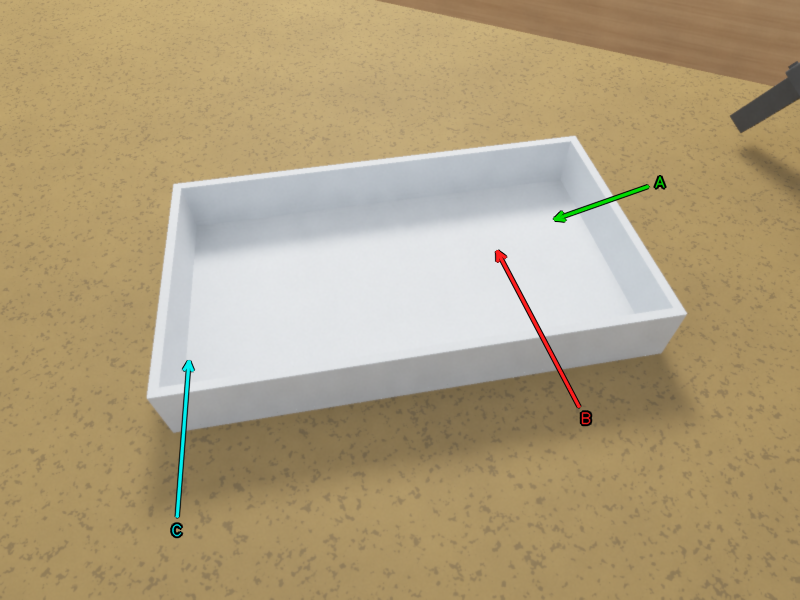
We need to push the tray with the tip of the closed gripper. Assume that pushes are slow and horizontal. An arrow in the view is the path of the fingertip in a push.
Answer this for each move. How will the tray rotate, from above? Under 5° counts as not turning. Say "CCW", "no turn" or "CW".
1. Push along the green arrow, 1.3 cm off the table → no turn
